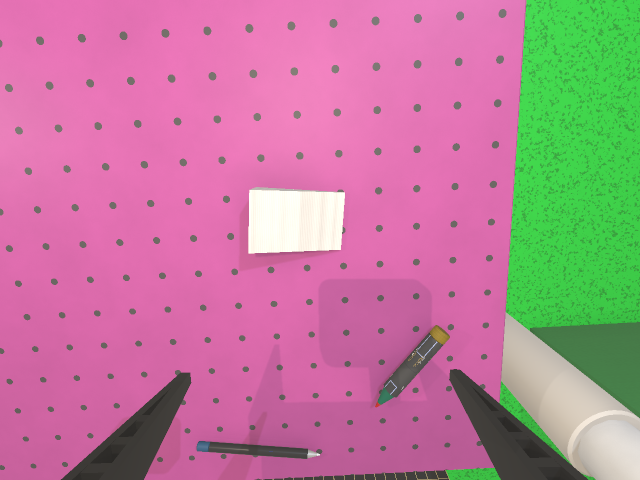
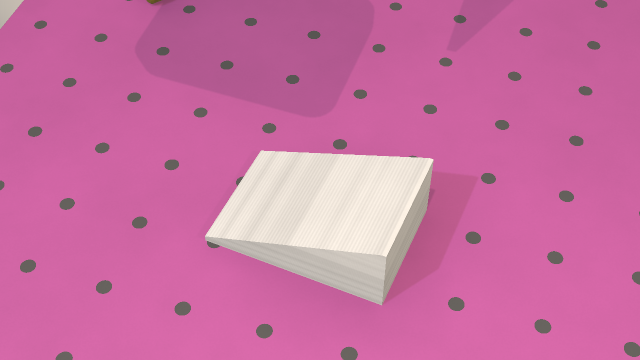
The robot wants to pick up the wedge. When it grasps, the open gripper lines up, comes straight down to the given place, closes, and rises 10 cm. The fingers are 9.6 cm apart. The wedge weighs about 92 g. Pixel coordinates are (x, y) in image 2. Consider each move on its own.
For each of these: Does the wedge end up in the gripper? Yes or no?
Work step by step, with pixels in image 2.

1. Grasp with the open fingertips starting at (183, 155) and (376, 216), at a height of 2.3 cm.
Way in: a finger hits the wedge at (383, 208).
Answer: No

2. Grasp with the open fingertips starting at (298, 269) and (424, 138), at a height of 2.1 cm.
Way in: clear.
The fingers overlap it by 1.0 cm from their tips.
Width at the pads: 6.0 cm
Once gripped, the pads press on it about 15° from head-on.
Weight: about 92 g
Center of mass: (342, 217), 0.7 cm horizontally from the middle of where it's gripped
The pads can hold that.
Answer: Yes
